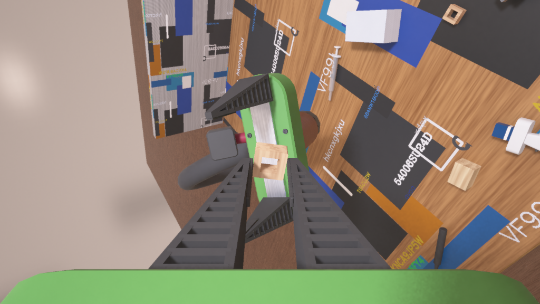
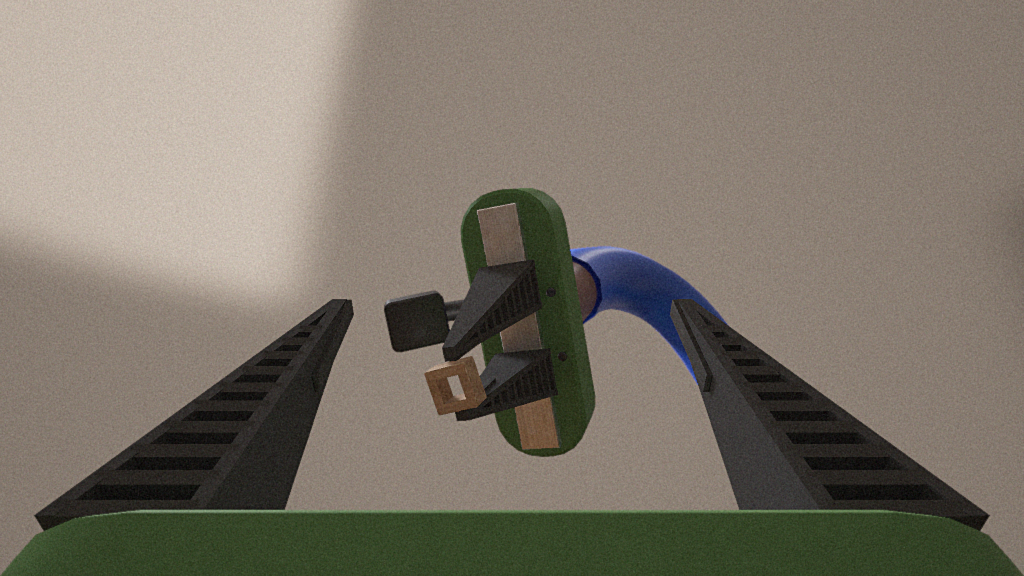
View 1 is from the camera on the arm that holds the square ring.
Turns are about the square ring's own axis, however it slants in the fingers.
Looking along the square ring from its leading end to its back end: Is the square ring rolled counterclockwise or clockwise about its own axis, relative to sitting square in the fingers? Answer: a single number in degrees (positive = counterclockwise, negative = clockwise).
+8.4
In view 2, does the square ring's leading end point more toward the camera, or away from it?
Toward
